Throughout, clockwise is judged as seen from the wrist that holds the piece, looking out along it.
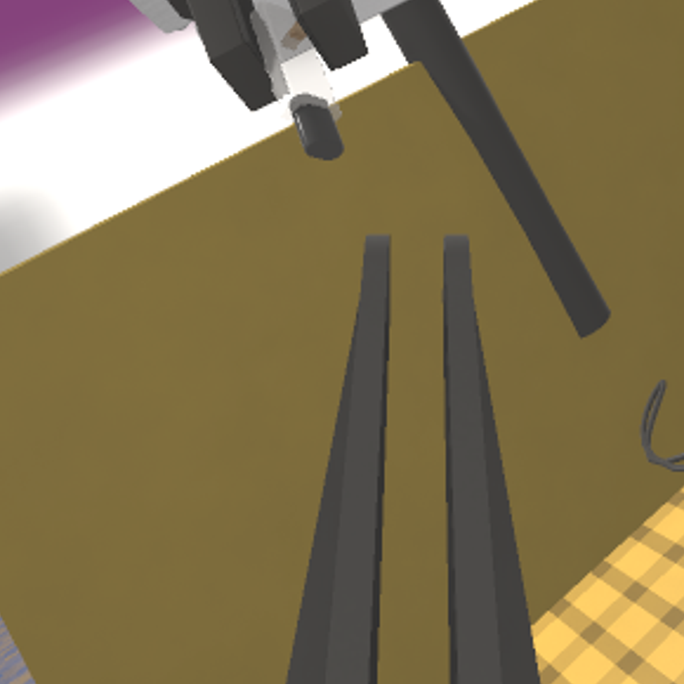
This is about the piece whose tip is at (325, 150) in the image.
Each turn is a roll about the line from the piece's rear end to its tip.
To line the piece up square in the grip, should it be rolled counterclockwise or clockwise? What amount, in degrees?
31 degrees counterclockwise

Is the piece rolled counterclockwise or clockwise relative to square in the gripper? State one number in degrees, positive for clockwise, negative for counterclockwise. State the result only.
31
